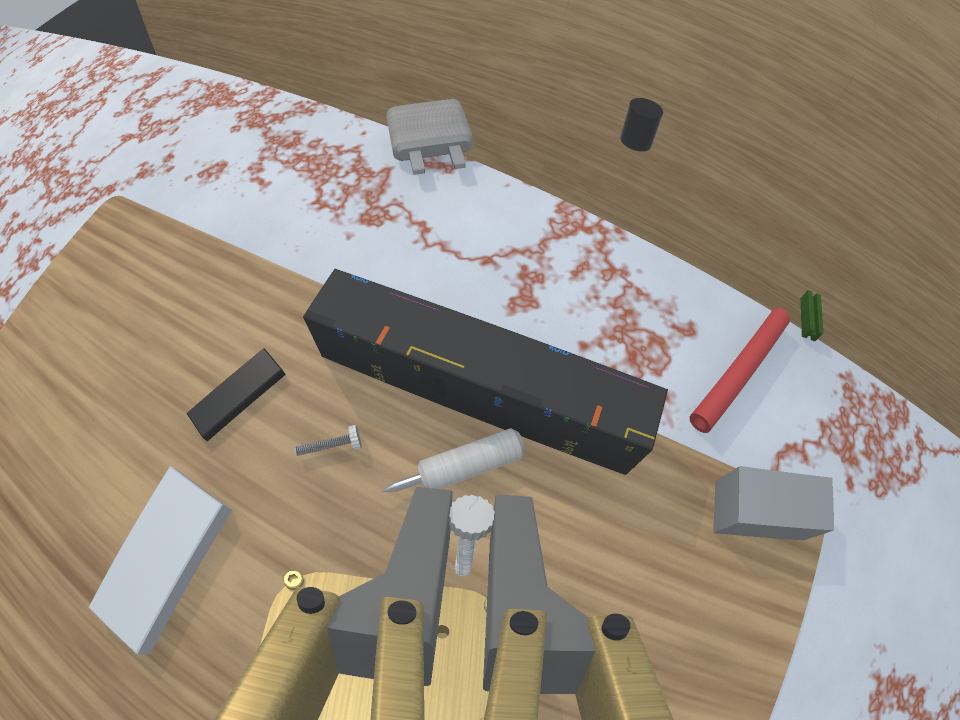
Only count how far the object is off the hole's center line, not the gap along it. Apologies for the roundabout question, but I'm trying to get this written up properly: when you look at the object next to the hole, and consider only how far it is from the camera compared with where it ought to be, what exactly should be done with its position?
Move it closer to the camera

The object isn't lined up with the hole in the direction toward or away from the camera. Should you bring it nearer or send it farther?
Nearer

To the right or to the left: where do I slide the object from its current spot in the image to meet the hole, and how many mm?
To the left, 5.0 mm

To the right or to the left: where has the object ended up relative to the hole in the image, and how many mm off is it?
To the right, 5.0 mm

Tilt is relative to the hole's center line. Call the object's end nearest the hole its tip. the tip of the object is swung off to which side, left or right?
left
